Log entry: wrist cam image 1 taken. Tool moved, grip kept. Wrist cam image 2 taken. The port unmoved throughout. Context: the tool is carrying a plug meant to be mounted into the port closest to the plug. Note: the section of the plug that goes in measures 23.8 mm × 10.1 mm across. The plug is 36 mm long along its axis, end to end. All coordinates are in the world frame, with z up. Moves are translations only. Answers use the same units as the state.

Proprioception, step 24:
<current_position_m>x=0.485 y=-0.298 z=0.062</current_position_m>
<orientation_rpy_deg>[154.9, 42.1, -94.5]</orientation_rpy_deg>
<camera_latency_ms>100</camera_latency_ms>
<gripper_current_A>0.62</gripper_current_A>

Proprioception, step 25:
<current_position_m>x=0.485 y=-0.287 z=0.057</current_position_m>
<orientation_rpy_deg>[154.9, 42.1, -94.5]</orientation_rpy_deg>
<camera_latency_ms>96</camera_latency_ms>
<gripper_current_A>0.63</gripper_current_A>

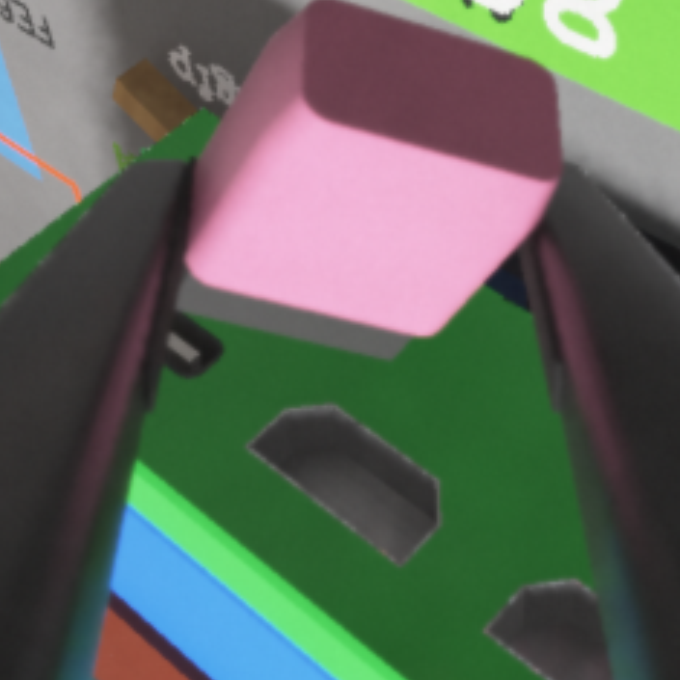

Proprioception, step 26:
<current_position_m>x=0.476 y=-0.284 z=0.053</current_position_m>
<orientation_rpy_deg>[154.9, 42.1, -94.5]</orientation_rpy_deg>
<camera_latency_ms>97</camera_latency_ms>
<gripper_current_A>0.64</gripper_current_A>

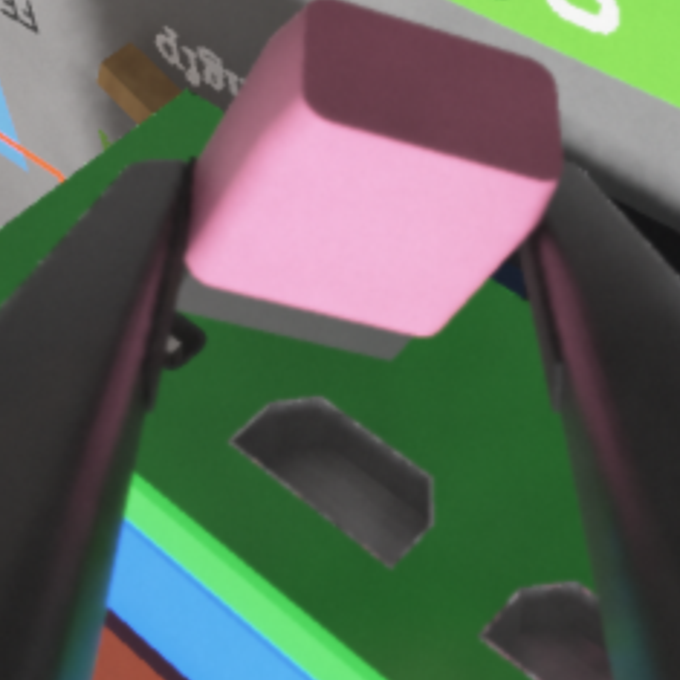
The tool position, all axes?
x=0.476 y=-0.284 z=0.053
